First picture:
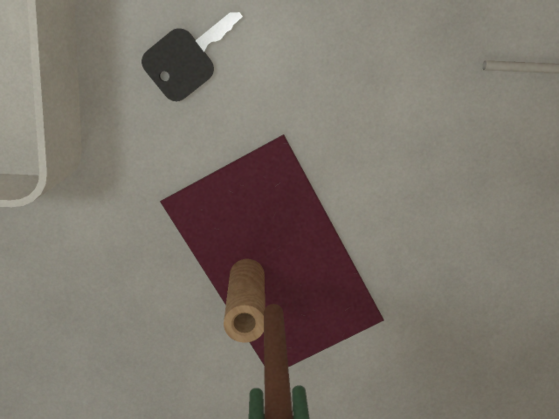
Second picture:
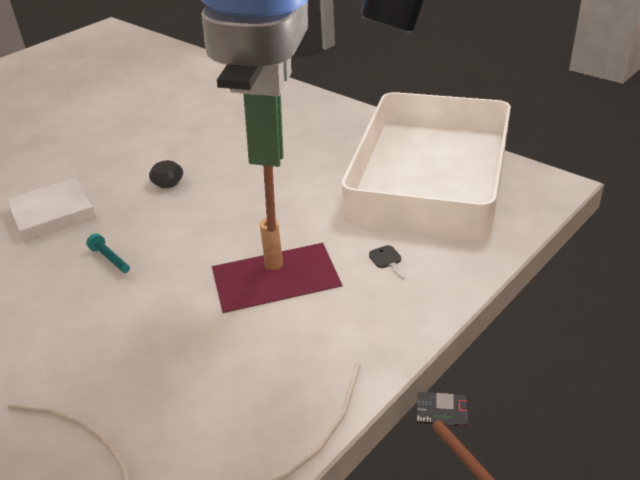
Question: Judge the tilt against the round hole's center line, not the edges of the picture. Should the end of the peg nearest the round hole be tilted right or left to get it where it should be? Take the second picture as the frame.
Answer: right

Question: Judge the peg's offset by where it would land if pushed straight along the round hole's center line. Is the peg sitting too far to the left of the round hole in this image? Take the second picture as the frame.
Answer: No

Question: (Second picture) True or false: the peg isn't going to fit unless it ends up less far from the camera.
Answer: False

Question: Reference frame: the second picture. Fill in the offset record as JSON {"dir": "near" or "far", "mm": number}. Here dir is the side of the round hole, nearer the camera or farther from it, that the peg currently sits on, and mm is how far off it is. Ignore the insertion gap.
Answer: {"dir": "near", "mm": 11.7}

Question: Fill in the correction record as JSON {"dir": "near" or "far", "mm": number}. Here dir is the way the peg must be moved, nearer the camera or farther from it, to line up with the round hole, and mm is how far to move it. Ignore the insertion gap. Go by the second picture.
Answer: {"dir": "far", "mm": 11.7}
